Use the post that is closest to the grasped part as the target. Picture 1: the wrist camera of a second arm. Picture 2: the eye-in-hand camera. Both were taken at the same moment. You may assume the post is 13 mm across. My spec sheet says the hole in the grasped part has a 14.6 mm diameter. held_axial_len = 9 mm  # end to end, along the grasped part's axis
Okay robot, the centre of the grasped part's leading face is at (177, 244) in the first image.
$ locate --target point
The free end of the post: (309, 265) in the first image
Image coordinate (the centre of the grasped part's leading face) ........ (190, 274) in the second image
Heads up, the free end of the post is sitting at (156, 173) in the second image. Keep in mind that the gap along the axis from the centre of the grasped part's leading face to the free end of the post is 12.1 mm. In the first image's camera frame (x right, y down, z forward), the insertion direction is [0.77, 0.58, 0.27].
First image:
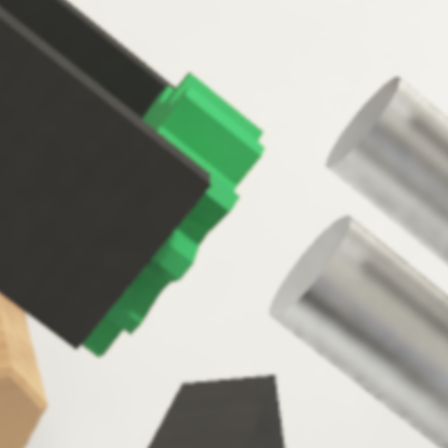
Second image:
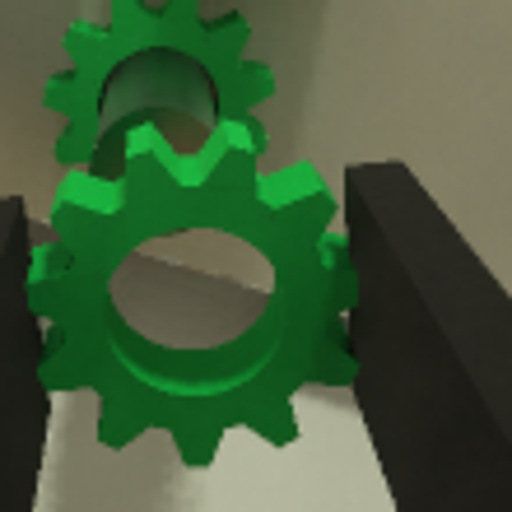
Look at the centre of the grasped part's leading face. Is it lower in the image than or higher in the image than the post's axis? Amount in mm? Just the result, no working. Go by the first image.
Lower, 6.4 mm
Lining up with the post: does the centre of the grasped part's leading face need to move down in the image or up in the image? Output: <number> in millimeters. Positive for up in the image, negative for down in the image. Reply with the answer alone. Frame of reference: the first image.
+6.4
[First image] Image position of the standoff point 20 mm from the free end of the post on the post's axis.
(153, 142)
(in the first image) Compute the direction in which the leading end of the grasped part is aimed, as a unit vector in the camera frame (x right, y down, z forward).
[0.77, 0.58, 0.28]
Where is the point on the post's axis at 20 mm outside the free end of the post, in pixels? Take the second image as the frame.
(155, 239)
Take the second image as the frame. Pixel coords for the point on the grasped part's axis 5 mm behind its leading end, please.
(192, 294)
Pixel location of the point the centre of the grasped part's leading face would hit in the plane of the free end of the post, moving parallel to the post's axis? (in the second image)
(187, 231)
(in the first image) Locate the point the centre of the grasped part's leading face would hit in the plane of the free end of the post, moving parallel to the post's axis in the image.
(272, 318)
